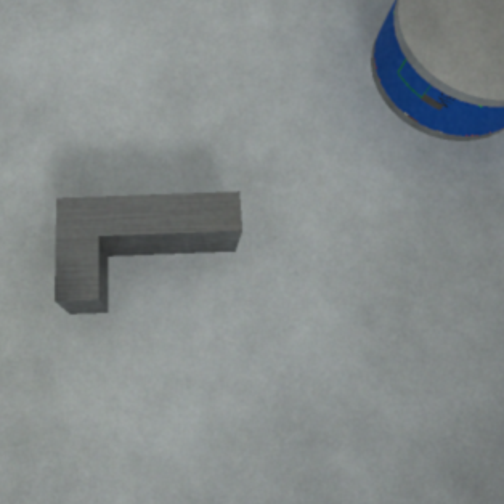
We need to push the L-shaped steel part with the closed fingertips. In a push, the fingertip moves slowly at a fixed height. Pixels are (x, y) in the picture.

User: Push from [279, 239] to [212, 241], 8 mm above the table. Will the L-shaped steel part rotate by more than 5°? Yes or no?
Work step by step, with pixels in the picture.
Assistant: In the picture, it goes mostly left.
The center of mass is at [133, 239]. Projected to the push's height, it's at [135, 243].
The push's line passes through the center of mass.
Pushing left, through the center of mass, slides it with almost no turn.
Answer: No
